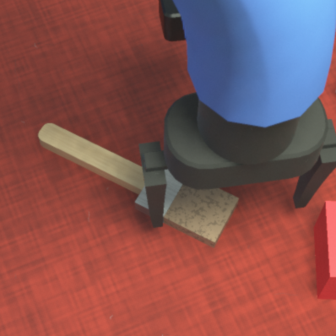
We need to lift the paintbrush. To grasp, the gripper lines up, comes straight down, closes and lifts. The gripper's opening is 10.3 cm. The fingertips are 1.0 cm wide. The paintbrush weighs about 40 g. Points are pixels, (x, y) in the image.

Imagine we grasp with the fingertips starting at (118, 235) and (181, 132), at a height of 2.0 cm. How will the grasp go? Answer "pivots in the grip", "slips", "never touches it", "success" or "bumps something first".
never touches it
